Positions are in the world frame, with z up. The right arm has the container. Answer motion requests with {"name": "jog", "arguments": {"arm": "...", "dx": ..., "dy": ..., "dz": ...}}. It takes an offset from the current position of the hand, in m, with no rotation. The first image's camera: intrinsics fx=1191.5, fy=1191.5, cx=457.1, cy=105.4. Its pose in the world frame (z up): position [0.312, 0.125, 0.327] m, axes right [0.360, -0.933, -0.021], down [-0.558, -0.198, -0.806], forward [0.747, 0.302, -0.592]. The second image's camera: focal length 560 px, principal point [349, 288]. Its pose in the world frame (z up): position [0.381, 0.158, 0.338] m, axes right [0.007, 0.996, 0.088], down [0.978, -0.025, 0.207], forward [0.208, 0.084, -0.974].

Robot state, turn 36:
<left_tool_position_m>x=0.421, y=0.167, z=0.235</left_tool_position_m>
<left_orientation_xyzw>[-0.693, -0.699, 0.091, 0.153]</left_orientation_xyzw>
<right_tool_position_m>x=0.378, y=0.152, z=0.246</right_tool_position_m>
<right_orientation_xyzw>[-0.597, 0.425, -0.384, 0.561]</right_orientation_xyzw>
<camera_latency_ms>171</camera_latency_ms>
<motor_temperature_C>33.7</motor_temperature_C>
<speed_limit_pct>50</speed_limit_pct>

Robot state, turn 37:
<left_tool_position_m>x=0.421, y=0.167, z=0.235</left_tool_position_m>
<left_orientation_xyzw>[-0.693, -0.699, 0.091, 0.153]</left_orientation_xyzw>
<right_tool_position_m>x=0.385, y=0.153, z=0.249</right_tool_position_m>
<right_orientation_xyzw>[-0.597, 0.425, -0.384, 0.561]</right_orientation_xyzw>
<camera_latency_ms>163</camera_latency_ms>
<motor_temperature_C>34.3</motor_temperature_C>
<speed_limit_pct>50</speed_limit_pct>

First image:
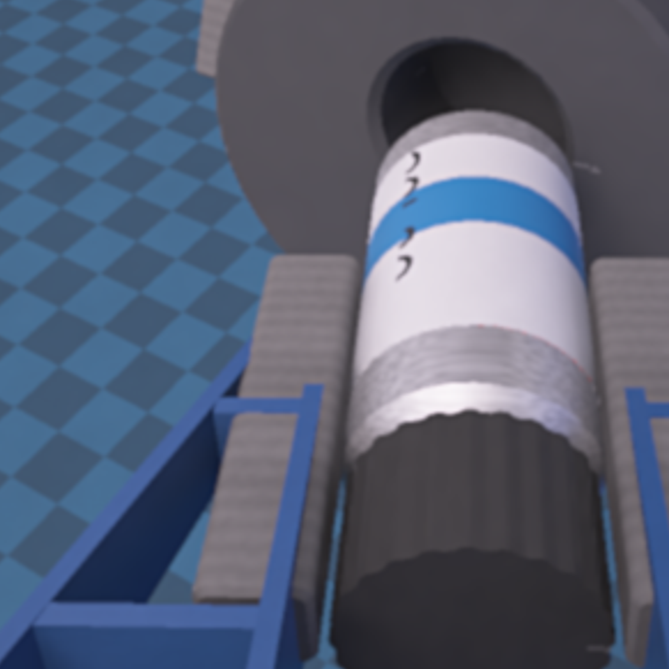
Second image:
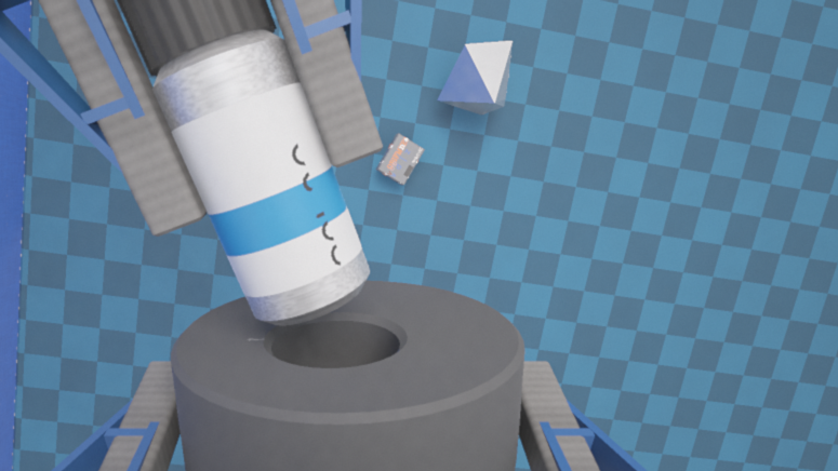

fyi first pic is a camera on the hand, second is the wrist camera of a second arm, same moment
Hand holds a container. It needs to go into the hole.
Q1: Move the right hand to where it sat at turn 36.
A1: {"name": "jog", "arguments": {"arm": "right", "dx": -0.007, "dy": -0.001, "dz": -0.003}}
